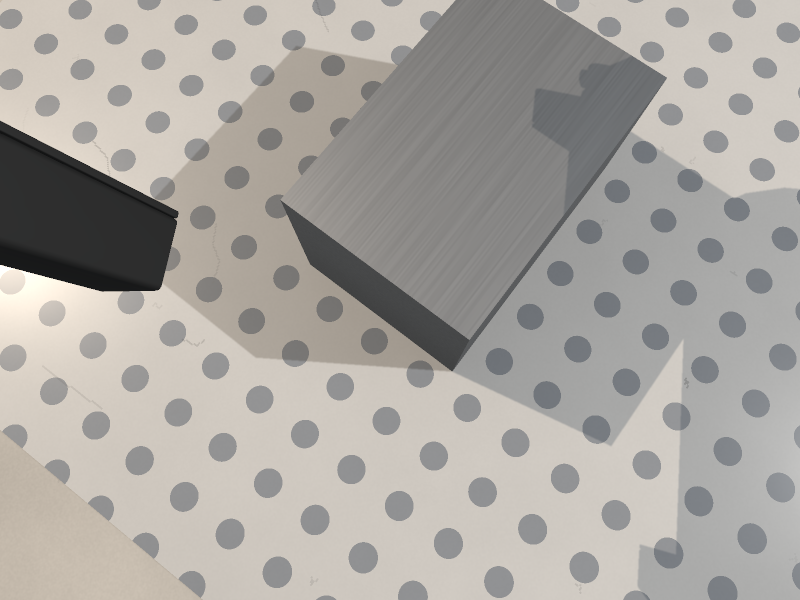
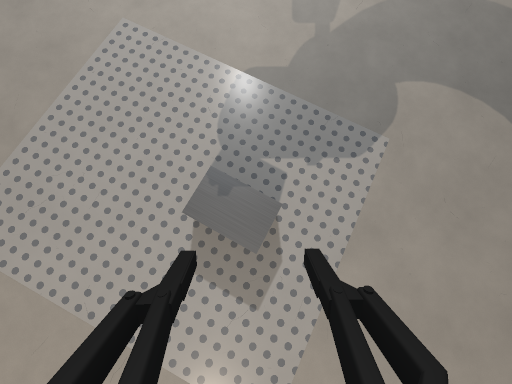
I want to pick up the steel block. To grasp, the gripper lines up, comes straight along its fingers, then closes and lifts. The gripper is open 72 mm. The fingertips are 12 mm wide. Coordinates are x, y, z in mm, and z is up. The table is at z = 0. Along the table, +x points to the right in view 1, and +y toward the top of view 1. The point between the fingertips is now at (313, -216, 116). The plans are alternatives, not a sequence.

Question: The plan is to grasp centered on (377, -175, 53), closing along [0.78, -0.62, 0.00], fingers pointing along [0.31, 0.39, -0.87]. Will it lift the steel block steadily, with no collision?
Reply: No

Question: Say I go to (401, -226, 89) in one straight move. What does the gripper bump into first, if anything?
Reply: Nothing

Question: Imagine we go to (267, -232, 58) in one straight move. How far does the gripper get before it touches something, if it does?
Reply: All the way
